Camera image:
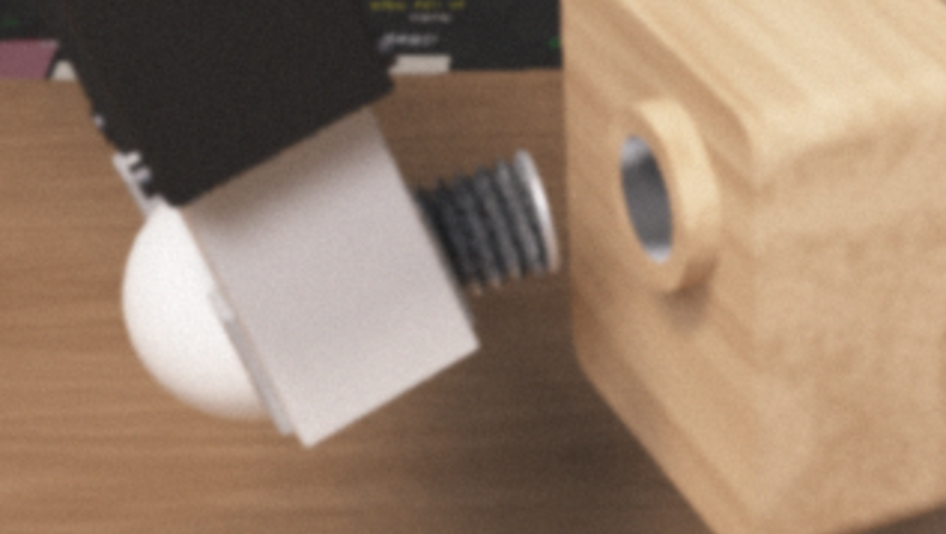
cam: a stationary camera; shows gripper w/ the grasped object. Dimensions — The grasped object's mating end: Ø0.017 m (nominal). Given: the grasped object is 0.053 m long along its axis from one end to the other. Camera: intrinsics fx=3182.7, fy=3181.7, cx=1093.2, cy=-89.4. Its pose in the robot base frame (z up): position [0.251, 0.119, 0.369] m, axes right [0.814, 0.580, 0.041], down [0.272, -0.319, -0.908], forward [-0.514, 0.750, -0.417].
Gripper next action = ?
Swing the grasped object's tail end 12.8° toward the viewer, pivoting on its leading end. Shift the grasped object 2 mm toward the bottom of the picture and 8 mm away from the viewer. Then push it straight in.

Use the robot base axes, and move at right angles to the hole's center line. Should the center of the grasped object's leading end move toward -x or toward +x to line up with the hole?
-x

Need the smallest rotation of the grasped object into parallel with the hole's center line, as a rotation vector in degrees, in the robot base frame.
[-8, 3, 10]

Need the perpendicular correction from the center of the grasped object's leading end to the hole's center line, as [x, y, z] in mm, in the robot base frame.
[-5.7, 2.4, -5.9]

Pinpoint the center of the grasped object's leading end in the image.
(542, 210)

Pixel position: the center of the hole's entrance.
(646, 198)

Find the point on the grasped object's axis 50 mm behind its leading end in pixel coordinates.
(152, 321)

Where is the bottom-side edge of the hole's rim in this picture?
(661, 261)

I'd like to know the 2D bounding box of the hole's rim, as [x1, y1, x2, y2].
[619, 135, 673, 261]

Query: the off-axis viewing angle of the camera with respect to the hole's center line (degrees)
69.7°

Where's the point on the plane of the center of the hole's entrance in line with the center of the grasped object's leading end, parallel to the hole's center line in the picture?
(665, 180)

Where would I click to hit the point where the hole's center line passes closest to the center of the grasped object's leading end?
(525, 228)

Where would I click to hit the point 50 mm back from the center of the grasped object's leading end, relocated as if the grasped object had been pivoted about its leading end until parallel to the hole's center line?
(157, 306)
